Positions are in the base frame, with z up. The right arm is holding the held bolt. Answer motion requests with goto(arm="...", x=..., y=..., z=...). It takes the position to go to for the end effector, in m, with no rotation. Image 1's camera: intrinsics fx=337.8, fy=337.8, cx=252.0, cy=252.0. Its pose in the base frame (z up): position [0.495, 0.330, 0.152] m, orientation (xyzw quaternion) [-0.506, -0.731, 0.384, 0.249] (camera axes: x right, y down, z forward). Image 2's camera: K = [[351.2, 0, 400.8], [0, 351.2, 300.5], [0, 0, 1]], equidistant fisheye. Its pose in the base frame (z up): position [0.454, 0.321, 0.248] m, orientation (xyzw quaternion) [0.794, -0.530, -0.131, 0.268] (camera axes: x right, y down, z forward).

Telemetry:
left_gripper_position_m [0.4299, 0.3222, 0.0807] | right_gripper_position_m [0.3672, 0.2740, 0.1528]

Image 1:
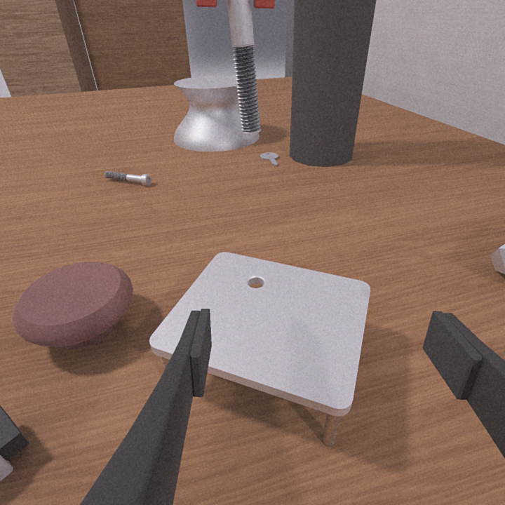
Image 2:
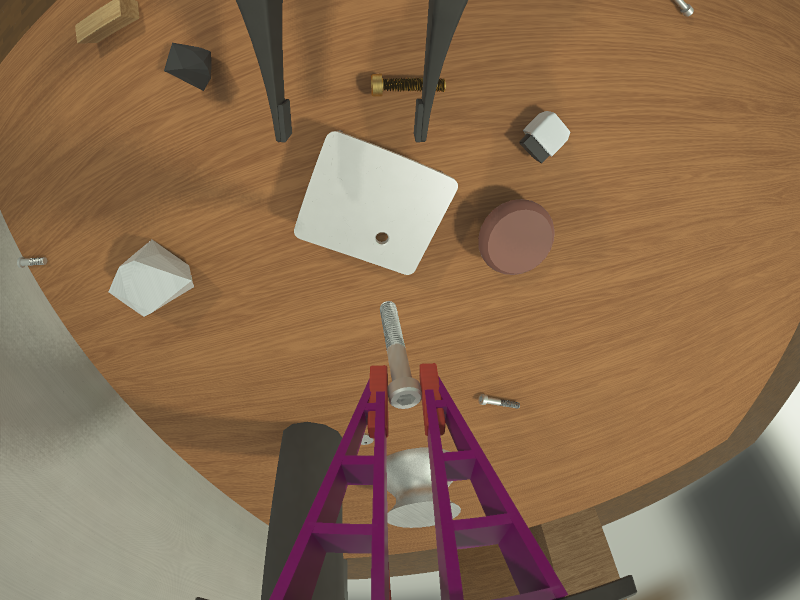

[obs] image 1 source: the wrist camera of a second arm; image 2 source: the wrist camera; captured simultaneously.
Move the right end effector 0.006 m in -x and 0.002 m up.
goto(arm="right", x=0.3612, y=0.2740, z=0.1548)
